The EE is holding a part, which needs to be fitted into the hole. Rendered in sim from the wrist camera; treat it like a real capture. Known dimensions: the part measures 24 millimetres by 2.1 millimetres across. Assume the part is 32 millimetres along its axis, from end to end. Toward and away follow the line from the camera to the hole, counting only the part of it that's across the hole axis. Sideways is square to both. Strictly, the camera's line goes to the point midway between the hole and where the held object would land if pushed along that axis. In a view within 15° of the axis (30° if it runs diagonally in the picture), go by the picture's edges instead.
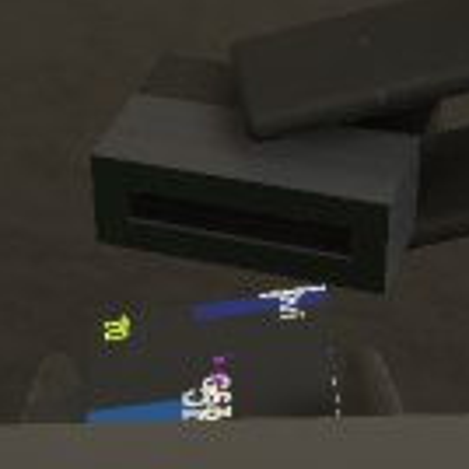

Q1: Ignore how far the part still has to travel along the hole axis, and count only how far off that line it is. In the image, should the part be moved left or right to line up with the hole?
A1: Left
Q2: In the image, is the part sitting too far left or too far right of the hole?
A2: Right
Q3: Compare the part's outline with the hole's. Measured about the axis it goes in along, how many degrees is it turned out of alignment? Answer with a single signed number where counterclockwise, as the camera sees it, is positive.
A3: +8 degrees
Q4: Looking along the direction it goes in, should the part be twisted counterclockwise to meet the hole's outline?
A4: No.
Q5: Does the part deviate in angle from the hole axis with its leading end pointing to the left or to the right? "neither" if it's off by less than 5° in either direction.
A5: Left
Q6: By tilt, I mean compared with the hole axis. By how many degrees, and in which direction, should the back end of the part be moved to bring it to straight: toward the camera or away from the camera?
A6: 9°, away from the camera
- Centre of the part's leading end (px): (209, 308)
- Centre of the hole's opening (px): (236, 224)
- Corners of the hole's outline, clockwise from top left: (127, 191), (350, 230), (349, 257), (128, 218)
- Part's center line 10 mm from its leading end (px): (210, 369)
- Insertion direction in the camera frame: [0.33, -0.61, 0.72]
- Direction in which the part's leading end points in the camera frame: [-0.01, -0.64, 0.77]
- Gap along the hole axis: 14 mm
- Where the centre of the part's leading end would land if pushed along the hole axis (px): (252, 232)
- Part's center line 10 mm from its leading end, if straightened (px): (176, 366)
